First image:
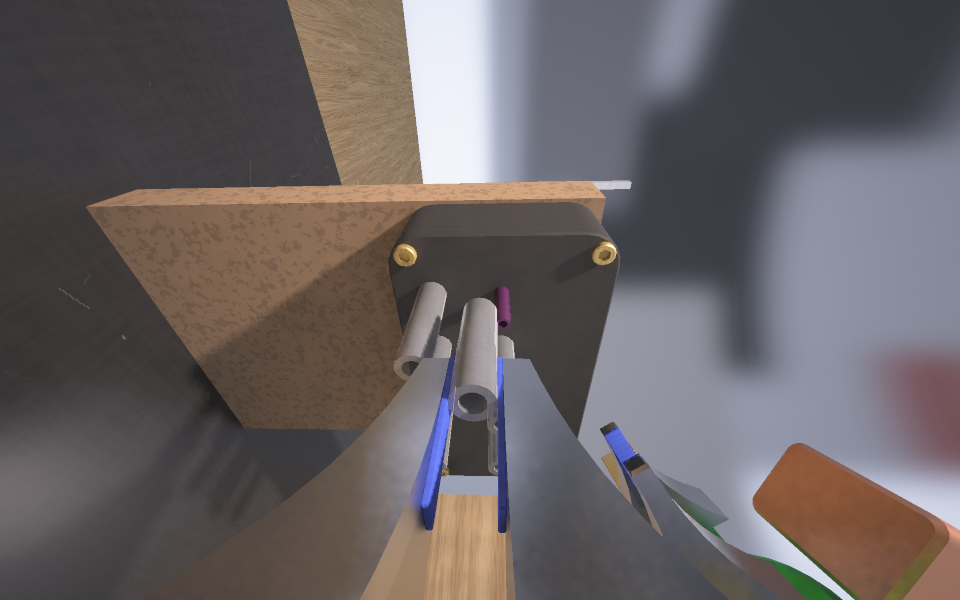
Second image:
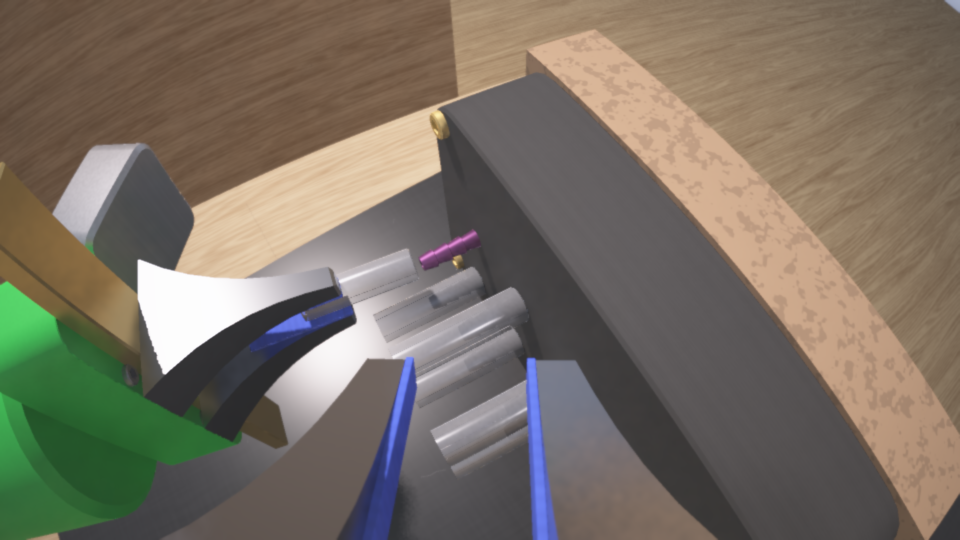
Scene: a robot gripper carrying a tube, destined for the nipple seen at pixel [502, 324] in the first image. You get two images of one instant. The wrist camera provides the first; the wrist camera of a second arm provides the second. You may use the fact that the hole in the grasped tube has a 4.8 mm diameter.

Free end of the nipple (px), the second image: x=421, y=264
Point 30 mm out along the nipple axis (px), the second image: x=301, y=321
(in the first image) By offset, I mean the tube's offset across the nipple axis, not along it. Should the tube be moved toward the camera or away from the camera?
away from the camera
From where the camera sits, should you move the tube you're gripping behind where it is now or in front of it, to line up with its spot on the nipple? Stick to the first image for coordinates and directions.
Behind
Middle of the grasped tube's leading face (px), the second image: x=413, y=263
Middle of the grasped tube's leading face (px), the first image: x=480, y=312
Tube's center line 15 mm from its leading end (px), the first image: x=477, y=350
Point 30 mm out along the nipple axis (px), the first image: x=507, y=434
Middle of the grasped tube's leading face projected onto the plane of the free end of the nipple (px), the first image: x=480, y=310
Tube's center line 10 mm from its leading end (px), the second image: x=374, y=278
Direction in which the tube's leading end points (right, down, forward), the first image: [0.04, -0.47, 0.88]
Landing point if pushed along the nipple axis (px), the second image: x=416, y=262
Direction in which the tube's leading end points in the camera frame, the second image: [0.93, -0.35, 0.15]
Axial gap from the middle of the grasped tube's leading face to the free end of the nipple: 1 mm
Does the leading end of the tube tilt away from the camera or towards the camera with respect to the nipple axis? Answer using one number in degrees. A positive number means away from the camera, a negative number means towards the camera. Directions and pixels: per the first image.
6
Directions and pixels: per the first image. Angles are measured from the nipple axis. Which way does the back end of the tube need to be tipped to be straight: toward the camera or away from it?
The back end needs to be tipped away from the camera.
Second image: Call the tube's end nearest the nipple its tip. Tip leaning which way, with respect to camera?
Toward the camera.
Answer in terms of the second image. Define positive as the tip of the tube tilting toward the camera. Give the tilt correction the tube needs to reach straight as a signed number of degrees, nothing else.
-4
